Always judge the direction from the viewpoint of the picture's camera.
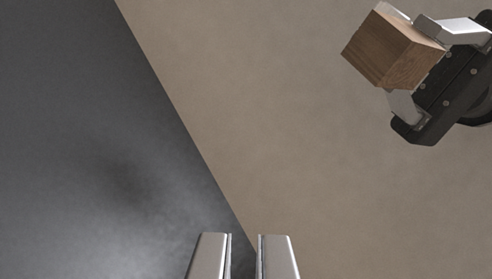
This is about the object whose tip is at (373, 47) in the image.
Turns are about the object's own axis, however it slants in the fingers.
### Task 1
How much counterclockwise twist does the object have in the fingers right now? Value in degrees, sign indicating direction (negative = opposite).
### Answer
-4
